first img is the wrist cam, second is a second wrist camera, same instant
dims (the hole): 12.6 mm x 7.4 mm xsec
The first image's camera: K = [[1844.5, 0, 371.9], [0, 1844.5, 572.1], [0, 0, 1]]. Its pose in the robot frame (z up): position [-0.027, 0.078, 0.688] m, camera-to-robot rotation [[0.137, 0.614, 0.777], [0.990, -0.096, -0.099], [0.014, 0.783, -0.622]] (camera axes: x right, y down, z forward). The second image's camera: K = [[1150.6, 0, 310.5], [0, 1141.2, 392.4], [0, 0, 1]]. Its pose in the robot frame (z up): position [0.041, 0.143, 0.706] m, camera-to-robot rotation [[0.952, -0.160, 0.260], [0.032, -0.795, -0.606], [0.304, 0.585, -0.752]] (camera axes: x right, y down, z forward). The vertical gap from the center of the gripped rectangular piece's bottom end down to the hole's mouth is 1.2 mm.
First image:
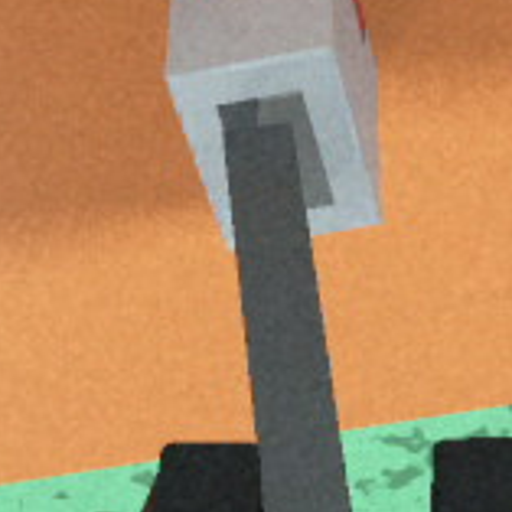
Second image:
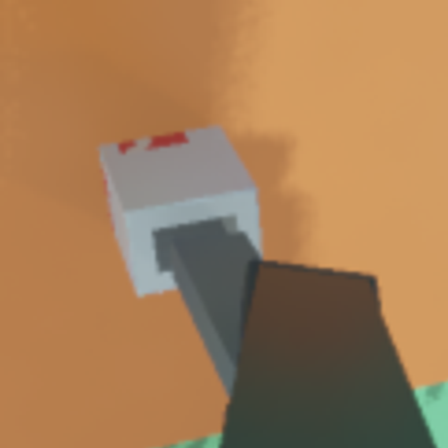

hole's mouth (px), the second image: [197, 243]
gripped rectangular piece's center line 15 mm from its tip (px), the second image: [232, 297]
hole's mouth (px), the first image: [277, 156]
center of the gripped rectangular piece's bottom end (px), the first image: [266, 179]
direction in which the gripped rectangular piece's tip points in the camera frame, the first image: [-0.12, -0.76, 0.64]
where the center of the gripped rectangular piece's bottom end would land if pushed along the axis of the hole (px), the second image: [206, 249]

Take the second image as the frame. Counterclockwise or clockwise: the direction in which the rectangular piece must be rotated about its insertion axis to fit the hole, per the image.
counterclockwise

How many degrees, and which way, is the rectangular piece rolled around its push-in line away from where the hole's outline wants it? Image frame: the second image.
6° clockwise.

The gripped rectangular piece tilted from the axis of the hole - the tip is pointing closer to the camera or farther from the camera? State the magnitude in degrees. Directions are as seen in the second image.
farther, 6 deg

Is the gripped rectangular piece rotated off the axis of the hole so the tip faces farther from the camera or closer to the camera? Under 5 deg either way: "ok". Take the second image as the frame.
farther
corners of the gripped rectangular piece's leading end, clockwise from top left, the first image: [222, 132], [291, 121], [308, 223], [242, 234]
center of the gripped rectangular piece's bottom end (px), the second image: [208, 253]
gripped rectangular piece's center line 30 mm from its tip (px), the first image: [298, 424]
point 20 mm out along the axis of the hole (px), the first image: [272, 318]
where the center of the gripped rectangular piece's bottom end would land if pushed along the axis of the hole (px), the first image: [266, 170]
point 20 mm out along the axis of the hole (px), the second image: [231, 316]
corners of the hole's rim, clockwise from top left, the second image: [151, 230], [236, 213], [240, 257], [158, 273]
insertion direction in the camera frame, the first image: [-0.01, -0.78, 0.62]

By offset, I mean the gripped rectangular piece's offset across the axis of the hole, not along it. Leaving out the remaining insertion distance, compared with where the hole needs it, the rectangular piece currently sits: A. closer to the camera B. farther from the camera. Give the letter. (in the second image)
B

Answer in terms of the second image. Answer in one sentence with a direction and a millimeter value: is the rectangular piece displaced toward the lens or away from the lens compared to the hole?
It is displaced 1.5 mm away from the lens.

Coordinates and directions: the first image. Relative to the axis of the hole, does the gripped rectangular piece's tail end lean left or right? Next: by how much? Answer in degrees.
right, 6 deg

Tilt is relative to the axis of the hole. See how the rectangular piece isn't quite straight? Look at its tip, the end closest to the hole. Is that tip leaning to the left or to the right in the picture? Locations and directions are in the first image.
Left
